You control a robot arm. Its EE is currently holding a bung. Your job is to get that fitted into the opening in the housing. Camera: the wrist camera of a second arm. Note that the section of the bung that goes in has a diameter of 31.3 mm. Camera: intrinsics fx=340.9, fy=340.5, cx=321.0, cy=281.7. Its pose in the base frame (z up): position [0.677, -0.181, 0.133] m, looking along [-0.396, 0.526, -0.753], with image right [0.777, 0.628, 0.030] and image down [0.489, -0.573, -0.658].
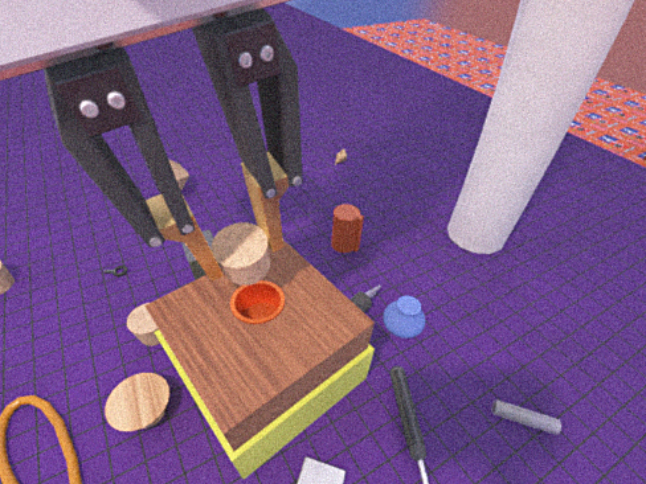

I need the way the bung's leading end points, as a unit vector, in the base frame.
[-0.08, 0.17, -0.98]
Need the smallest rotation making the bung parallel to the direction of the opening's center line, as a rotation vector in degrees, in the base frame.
[-10, -4, 0]
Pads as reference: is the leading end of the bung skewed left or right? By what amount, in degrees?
0.0°
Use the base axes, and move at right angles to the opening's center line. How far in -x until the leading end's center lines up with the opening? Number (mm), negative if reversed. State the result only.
-7.5
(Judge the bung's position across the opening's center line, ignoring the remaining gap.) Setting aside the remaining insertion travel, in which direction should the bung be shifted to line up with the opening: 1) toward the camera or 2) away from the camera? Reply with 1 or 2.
1
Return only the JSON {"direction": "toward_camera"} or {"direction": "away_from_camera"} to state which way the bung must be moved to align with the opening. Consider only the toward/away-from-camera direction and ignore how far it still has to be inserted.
{"direction": "toward_camera"}
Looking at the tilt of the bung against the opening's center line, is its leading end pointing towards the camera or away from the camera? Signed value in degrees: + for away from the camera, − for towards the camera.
9.4
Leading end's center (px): [247, 265]
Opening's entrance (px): [257, 300]
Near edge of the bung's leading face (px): [251, 284]
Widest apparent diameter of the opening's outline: 47 px
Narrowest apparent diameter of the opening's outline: 35 px
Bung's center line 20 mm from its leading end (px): [240, 247]
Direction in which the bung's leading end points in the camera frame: [0.02, 0.51, 0.86]
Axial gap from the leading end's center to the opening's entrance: 28.0 mm
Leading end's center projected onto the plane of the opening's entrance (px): [252, 293]
